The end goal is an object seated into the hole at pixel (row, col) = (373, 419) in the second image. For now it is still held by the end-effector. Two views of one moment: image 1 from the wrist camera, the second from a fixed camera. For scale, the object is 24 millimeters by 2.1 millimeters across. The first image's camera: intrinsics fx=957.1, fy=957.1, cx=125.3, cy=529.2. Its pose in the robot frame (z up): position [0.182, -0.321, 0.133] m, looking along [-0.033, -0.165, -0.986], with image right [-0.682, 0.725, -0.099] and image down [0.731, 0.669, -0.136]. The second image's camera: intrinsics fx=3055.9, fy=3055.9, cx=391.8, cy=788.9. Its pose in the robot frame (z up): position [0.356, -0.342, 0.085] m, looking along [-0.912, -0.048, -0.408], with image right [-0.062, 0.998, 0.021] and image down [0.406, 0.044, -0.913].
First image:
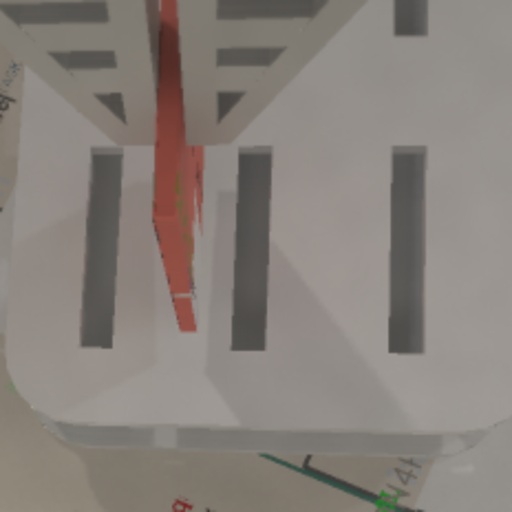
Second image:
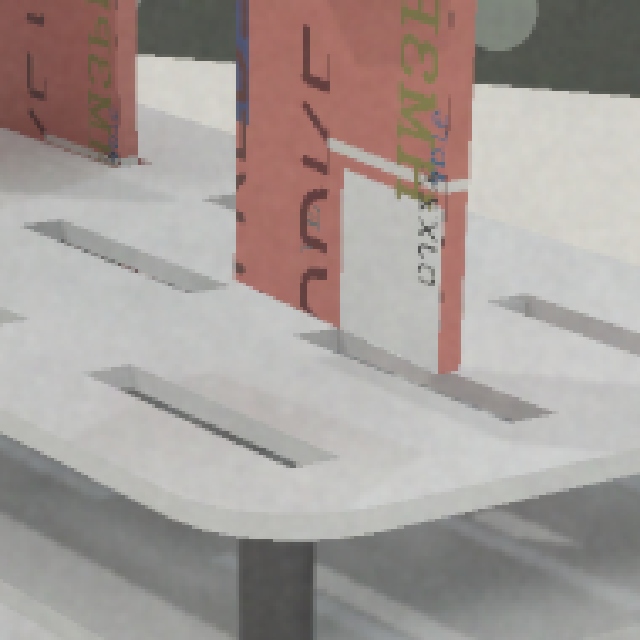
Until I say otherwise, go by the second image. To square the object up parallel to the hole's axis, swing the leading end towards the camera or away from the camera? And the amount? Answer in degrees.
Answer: towards, 3.2°
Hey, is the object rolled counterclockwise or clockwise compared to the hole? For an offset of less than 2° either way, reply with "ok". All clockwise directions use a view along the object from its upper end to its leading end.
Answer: ok
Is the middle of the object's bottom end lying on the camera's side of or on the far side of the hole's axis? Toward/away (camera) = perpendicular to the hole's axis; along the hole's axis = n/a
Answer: camera's side
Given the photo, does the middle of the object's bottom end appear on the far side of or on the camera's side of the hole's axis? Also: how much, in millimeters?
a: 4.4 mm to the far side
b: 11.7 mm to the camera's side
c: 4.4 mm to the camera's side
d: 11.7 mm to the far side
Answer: c
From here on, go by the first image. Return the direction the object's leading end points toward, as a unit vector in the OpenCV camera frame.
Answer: [0.13, 0.09, 0.99]
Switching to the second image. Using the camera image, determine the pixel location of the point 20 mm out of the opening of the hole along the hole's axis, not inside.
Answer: (427, 94)
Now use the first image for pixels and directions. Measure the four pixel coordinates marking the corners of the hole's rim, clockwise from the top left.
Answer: (238, 146), (272, 146), (265, 351), (230, 350)
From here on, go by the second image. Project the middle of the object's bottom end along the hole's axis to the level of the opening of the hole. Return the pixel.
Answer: (343, 389)
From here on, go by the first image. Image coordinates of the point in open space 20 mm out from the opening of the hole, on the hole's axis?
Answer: (258, 161)
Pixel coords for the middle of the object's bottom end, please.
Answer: (192, 231)
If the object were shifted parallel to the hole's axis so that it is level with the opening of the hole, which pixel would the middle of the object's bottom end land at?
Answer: (193, 248)
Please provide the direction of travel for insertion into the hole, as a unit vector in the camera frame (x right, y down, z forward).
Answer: [0.10, 0.14, 0.99]
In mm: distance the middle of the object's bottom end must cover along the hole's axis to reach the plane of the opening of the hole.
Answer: 4.7 mm
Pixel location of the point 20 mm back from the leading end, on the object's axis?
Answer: (180, 149)
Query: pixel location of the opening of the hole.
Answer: (252, 247)
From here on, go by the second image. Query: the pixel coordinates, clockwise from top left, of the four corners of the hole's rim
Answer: (292, 335), (337, 327), (556, 413), (510, 423)
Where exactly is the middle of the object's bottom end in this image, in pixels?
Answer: (344, 324)
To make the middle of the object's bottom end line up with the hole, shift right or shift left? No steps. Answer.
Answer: right
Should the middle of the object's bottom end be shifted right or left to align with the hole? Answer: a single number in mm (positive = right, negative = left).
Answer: 5.5
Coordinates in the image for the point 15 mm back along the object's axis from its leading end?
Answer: (348, 112)
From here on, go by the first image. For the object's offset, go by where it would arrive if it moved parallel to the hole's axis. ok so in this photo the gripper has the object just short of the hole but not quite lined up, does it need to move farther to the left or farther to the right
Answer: farther to the right
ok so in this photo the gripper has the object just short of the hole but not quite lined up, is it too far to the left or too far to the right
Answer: too far to the left
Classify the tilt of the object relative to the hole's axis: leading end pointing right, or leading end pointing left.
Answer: right
